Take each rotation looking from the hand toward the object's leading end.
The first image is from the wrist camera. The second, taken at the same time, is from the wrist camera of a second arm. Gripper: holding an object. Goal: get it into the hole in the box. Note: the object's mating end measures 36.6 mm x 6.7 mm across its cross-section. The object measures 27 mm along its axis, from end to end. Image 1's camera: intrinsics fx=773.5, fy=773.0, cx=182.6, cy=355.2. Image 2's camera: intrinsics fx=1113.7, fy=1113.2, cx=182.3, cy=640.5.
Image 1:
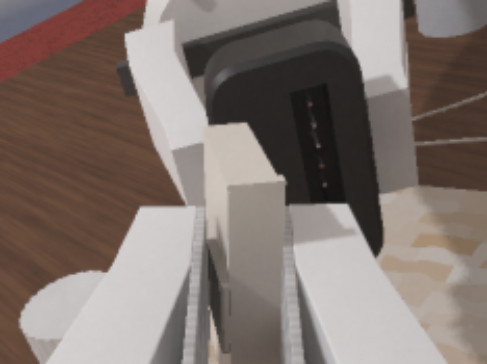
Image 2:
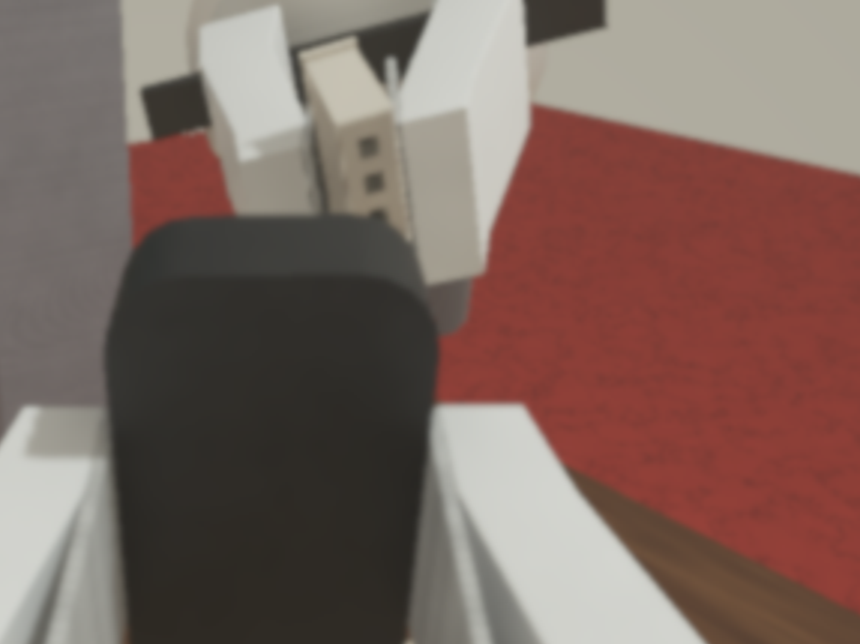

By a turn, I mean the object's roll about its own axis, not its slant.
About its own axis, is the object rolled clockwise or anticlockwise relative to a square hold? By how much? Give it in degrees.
0°
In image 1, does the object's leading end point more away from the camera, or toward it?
Away
